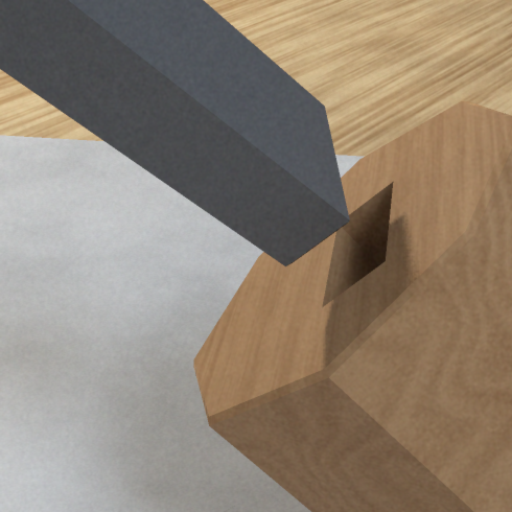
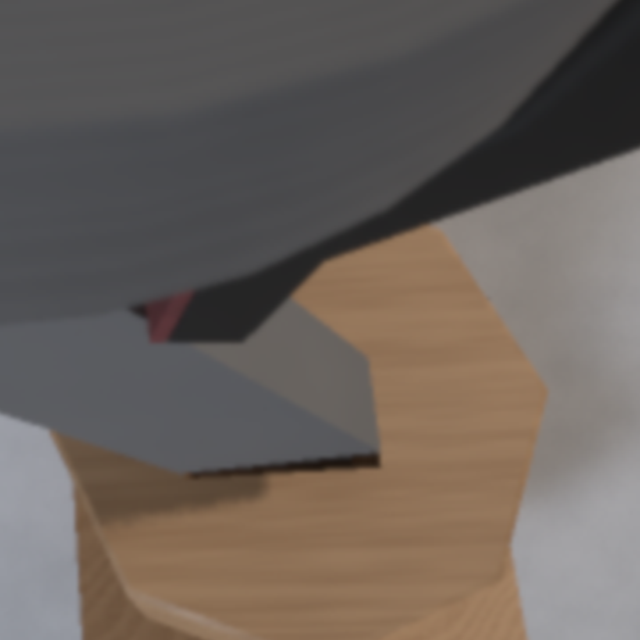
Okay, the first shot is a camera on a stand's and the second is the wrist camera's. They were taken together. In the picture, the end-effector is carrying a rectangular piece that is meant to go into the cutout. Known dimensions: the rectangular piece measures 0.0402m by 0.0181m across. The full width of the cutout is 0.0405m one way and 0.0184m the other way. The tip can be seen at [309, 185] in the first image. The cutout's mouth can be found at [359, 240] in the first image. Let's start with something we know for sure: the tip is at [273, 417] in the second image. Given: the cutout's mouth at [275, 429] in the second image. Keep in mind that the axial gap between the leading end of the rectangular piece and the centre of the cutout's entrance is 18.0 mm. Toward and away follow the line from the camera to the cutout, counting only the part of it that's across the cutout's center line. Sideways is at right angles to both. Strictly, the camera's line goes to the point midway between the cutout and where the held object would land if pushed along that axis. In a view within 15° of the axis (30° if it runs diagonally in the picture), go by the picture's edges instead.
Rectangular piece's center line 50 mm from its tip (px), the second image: [179, 370]
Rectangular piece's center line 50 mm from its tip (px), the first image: [135, 48]
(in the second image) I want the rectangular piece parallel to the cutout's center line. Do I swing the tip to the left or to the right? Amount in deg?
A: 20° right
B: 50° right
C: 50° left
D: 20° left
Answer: D
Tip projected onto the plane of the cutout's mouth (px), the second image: [271, 435]
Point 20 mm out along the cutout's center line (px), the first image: [300, 180]
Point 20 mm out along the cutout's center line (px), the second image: [278, 409]
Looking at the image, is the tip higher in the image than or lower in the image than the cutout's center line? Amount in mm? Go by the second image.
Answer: Lower, 1.2 mm
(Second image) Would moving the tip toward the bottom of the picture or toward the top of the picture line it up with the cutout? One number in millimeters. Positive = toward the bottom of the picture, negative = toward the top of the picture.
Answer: -1.2
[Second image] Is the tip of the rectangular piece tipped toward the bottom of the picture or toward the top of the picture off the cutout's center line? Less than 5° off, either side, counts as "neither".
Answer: neither
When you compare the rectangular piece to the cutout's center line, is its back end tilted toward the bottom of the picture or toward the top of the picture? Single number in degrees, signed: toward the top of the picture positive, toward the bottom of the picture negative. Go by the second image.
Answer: -1
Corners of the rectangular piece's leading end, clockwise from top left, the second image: [180, 391], [364, 365], [375, 447], [187, 467]
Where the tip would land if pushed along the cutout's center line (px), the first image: [363, 240]
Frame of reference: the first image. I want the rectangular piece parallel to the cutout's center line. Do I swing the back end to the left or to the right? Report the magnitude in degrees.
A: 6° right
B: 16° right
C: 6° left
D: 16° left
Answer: A
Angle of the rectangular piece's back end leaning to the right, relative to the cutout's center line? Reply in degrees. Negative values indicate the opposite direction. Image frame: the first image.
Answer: -6
